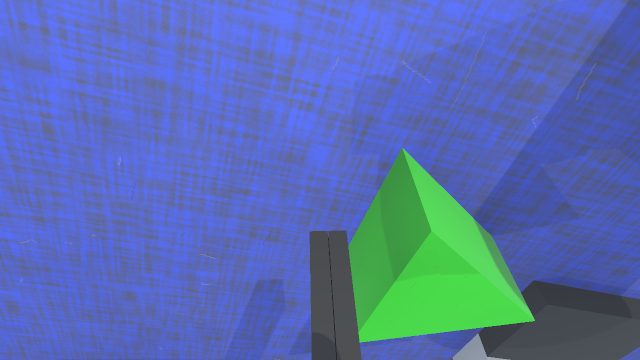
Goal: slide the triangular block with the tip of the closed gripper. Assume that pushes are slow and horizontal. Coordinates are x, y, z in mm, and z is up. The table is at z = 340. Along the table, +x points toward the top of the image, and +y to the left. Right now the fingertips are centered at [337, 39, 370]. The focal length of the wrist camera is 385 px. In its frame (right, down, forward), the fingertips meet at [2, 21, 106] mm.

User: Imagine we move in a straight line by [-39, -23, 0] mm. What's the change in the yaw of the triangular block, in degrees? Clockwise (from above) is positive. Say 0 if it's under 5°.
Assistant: -34

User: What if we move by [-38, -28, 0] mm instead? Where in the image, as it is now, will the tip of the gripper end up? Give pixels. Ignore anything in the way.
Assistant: [408, 325]

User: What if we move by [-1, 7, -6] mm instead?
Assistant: [301, 242]
